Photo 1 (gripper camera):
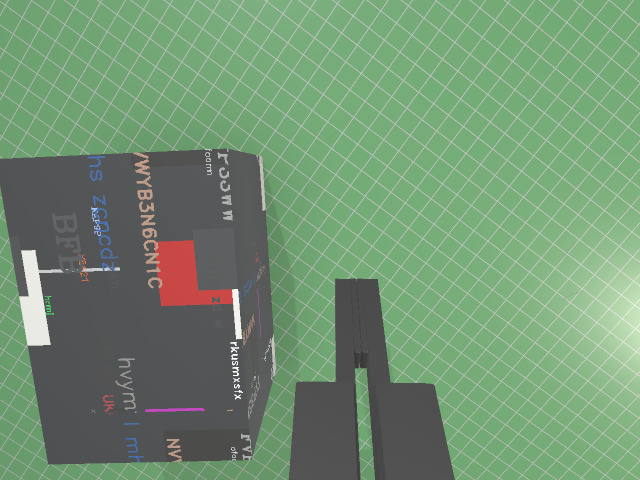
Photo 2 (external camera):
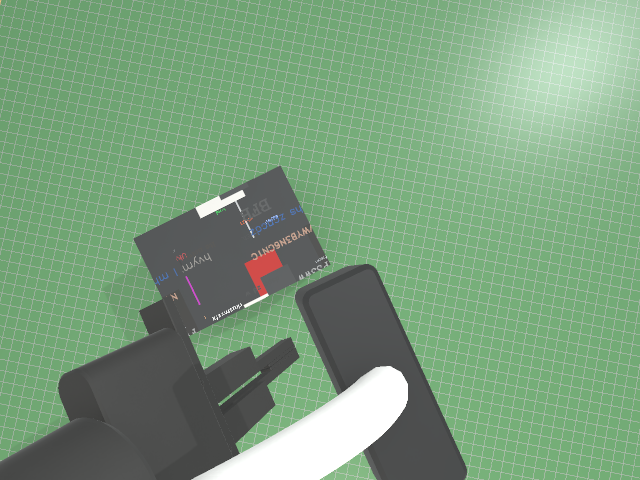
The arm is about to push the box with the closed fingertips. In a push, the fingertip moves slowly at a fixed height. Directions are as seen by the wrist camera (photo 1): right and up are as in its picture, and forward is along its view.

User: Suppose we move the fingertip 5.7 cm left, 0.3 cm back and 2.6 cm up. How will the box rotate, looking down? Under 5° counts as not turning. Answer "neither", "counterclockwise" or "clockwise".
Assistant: counterclockwise

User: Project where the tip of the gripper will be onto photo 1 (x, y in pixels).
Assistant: (197, 216)

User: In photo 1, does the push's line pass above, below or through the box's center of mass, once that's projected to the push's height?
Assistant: Above it
